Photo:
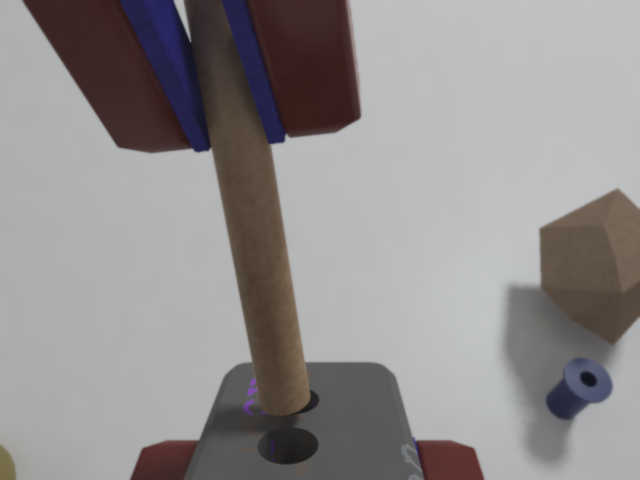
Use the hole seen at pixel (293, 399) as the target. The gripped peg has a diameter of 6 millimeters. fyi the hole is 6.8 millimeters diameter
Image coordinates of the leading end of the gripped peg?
[285, 399]

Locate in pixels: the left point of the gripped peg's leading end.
[260, 403]

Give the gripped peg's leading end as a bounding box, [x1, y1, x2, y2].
[260, 384, 310, 415]

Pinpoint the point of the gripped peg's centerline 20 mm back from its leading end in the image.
[257, 241]

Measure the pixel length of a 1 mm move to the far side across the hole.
4.1

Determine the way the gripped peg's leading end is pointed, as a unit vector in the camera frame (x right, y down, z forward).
[0.12, 0.95, 0.30]

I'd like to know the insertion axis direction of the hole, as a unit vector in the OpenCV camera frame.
[0.00, 0.97, 0.22]

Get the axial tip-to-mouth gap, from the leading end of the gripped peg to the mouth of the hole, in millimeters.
3

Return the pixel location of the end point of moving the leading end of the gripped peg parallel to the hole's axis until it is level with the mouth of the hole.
[285, 418]

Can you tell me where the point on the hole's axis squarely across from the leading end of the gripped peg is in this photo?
[292, 381]

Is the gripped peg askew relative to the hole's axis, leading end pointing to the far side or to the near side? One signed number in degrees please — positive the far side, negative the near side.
+4

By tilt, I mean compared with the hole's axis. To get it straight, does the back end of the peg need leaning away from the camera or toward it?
Away from the camera

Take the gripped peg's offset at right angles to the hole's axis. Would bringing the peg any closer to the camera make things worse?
Yes

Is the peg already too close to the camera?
Yes

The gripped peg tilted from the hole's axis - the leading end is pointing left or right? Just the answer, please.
Right
